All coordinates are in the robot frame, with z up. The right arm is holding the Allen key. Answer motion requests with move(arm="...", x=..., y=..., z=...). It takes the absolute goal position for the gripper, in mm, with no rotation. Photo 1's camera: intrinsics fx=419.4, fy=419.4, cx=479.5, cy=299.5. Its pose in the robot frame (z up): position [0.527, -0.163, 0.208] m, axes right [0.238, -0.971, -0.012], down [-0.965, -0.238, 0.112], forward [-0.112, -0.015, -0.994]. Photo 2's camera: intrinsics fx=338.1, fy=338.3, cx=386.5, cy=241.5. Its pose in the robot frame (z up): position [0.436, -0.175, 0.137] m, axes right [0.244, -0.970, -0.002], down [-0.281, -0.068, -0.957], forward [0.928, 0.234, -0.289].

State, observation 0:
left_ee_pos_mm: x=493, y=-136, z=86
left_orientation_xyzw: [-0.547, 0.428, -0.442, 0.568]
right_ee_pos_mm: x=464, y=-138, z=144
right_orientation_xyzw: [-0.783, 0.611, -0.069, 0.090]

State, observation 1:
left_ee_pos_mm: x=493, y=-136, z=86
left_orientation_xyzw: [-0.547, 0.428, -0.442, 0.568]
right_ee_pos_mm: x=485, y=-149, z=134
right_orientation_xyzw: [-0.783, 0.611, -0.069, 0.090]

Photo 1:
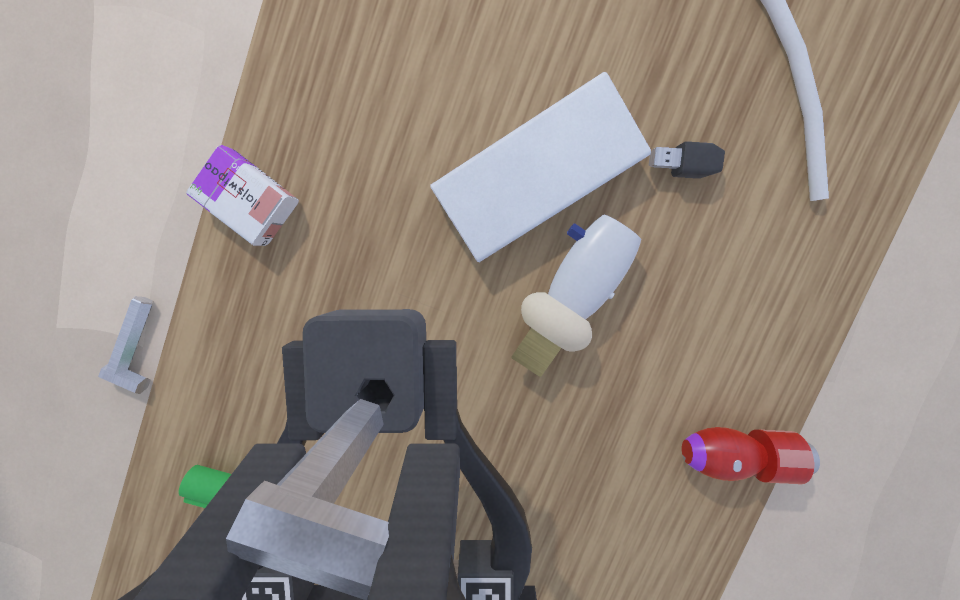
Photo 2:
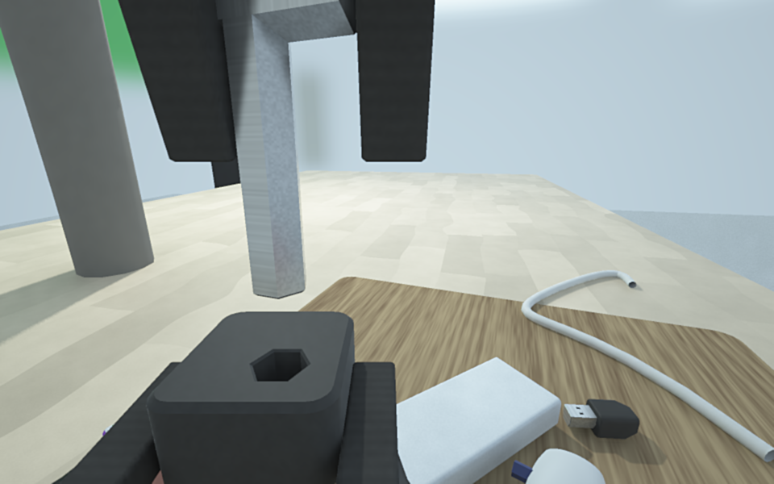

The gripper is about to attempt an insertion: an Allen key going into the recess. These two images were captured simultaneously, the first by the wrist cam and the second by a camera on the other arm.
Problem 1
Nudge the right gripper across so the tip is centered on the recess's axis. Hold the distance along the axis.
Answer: move(arm="right", x=485, y=-147, z=134)

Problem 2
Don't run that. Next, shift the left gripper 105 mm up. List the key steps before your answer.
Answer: Now at x=493, y=-136, z=86
Move by x=0, y=0, z=105
x: 493 + 0 = 493
y: -136 + 0 = -136
z: 86 + 105 = 191
Answer: move(arm="left", x=493, y=-136, z=191)
